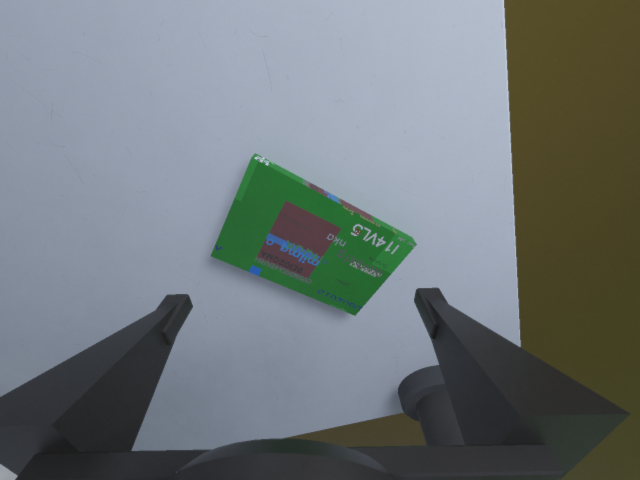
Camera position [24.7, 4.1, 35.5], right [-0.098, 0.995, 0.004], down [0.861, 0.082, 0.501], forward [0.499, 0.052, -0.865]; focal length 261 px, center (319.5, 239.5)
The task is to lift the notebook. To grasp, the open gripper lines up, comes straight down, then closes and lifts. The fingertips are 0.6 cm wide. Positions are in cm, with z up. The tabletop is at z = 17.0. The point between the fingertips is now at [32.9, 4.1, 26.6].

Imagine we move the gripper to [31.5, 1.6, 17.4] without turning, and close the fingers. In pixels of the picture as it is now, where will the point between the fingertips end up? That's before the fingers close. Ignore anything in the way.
[275, 192]

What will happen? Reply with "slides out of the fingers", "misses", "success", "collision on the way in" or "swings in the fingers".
slides out of the fingers
